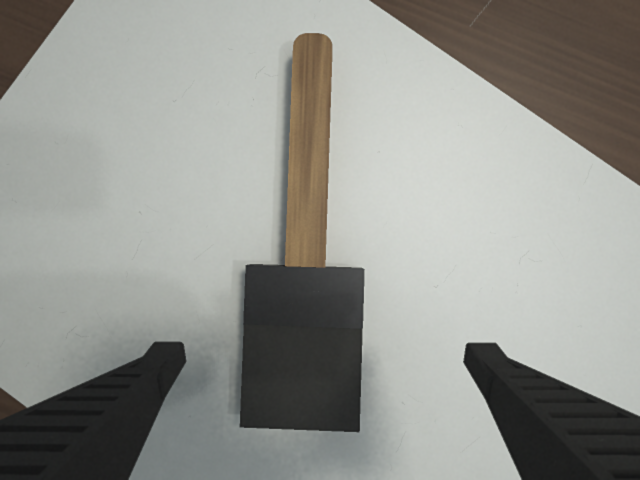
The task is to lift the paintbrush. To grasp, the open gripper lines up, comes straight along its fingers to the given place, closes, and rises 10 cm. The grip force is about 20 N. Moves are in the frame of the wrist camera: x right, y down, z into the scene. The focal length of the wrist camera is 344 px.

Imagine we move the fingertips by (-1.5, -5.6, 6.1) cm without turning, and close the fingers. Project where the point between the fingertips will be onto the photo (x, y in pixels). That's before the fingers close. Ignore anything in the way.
(290, 187)

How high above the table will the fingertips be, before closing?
0.8 cm

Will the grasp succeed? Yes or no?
Yes

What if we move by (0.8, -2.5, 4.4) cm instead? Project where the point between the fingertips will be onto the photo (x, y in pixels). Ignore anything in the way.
(343, 256)

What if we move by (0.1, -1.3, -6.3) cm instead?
(337, 432)

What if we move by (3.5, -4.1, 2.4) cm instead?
(424, 212)
